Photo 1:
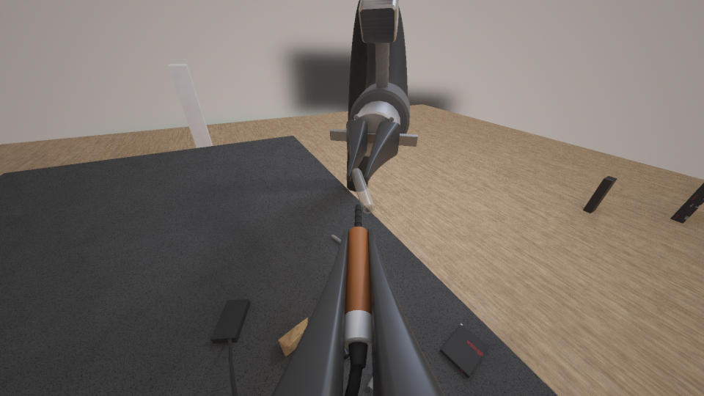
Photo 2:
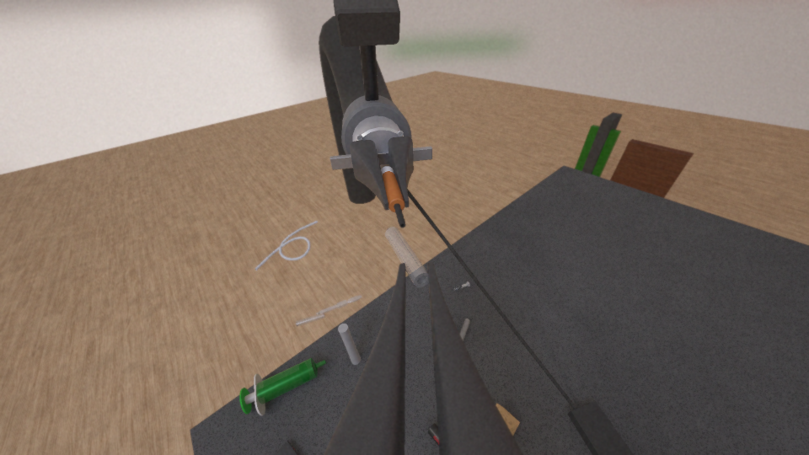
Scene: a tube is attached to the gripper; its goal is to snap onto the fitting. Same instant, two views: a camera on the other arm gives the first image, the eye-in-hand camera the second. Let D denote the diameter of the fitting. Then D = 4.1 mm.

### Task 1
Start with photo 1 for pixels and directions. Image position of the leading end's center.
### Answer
[368, 209]
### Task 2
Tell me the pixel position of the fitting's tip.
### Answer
[358, 206]
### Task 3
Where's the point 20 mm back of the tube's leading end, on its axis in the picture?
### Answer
[361, 189]
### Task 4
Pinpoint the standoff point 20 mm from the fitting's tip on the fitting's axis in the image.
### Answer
[358, 187]
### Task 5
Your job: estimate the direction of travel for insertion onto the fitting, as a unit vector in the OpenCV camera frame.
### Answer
[0.00, 0.60, -0.80]
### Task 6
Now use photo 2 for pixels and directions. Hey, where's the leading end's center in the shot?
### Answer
[391, 232]
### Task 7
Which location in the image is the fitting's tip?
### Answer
[402, 225]
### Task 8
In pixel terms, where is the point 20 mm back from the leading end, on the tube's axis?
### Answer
[404, 253]
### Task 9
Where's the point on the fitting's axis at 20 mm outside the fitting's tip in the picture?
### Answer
[409, 248]
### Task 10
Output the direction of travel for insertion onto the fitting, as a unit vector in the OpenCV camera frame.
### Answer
[-0.19, -0.55, 0.81]
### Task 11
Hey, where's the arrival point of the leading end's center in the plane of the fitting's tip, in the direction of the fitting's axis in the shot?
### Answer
[391, 231]
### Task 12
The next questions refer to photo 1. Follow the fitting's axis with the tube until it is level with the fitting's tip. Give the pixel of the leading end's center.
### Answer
[368, 210]
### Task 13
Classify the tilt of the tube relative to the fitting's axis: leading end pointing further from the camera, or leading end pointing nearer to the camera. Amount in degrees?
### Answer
Further, 3°
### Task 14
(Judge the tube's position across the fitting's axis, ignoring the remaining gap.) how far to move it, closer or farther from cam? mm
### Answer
closer, 3.4 mm
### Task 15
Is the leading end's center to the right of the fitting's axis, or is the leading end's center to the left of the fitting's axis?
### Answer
Right
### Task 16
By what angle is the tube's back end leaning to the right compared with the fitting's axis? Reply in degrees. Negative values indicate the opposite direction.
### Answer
-11
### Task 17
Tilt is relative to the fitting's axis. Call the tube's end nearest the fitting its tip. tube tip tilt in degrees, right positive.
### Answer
11
